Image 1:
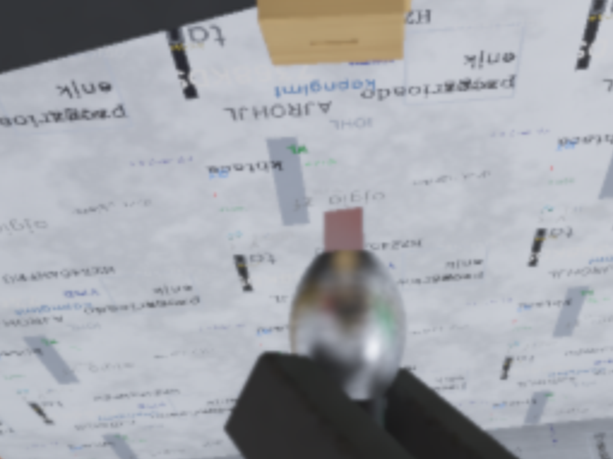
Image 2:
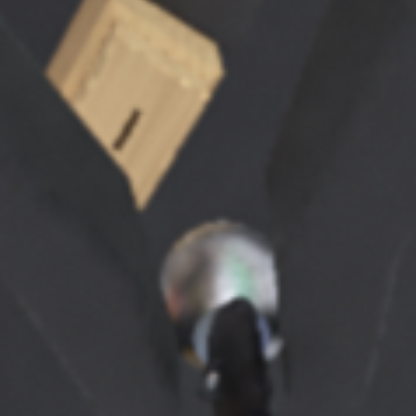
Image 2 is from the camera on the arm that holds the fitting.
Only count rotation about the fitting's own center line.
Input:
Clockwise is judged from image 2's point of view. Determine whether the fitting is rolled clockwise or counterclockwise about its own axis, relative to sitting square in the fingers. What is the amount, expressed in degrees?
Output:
20 deg clockwise
